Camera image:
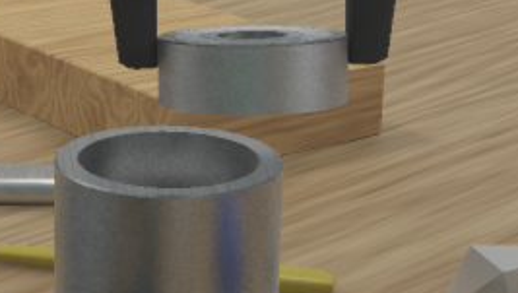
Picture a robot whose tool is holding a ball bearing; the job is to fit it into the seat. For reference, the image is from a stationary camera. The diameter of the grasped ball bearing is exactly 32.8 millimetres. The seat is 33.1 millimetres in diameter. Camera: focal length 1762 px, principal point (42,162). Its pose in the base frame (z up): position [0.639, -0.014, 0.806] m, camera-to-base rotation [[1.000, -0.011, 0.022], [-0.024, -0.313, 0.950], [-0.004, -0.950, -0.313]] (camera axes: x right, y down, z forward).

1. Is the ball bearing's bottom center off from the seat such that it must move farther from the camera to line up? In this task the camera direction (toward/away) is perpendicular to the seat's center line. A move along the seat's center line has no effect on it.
Yes
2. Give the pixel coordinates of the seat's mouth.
(168,158)
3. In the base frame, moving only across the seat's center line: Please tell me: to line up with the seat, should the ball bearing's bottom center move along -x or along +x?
-x
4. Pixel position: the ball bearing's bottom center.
(252,100)
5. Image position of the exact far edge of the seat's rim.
(170,131)
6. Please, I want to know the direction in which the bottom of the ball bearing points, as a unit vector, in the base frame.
[0.02, -0.14, -0.99]
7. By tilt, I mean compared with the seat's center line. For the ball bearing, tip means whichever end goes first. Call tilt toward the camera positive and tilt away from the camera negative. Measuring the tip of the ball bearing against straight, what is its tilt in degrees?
+8°
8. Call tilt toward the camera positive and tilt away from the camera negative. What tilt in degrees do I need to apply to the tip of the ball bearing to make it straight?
-8°
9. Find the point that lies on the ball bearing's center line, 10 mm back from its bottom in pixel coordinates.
(252,43)
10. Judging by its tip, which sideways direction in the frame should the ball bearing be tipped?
Left
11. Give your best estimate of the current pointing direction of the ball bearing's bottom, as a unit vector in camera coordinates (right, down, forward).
[0.03, 0.98, 0.18]
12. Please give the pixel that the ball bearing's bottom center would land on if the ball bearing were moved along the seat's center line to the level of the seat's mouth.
(249,171)
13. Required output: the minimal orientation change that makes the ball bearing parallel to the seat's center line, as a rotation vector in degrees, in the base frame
[8, 1, 0]
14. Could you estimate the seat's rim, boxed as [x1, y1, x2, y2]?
[77, 131, 260, 188]
